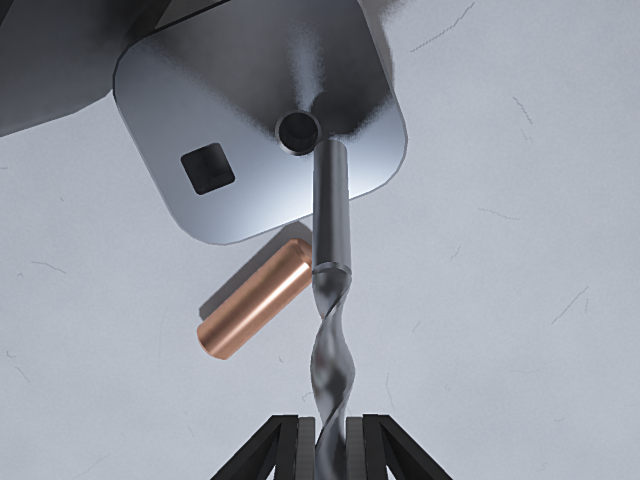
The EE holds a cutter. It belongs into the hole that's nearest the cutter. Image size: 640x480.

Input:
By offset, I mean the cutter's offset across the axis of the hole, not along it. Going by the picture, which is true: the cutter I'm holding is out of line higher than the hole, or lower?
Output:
lower

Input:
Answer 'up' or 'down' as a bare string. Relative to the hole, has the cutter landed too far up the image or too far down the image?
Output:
down

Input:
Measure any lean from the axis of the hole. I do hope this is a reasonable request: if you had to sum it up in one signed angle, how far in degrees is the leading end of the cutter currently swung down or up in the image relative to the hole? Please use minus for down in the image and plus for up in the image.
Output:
+31°

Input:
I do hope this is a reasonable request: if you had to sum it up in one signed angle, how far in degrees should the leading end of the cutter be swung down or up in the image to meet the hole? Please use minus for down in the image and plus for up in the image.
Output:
-31°

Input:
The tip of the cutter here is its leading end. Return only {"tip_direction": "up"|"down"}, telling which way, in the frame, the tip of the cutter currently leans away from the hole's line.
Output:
{"tip_direction": "up"}

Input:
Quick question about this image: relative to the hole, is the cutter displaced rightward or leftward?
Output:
It's displaced rightward.
